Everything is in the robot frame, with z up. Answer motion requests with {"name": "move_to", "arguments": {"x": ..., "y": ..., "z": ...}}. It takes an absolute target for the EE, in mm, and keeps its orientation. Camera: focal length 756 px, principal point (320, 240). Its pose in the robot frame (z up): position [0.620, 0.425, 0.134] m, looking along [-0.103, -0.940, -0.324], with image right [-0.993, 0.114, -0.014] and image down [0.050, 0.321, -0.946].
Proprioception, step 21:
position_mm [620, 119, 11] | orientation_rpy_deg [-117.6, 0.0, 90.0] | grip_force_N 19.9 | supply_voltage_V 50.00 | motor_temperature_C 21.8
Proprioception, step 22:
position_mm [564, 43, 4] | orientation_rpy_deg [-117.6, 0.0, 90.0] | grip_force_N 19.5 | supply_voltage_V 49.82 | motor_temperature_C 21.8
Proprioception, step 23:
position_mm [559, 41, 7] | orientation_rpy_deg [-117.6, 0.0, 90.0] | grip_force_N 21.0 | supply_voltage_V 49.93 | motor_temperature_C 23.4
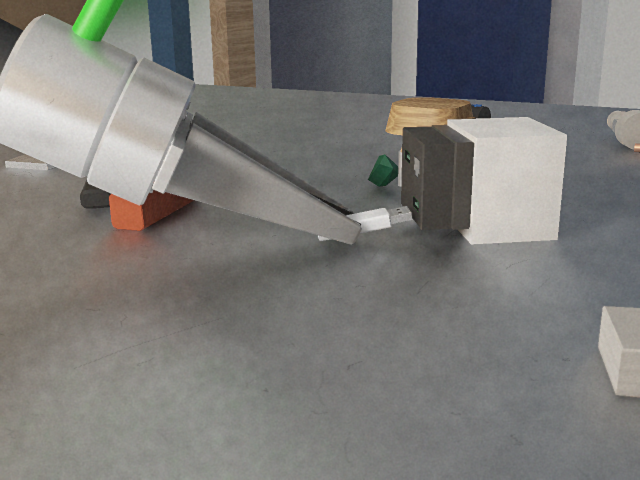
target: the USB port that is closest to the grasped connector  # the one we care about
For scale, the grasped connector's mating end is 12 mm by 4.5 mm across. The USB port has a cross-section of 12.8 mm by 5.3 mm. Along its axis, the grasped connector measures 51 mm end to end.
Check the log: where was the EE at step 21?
[620, 119, 11]
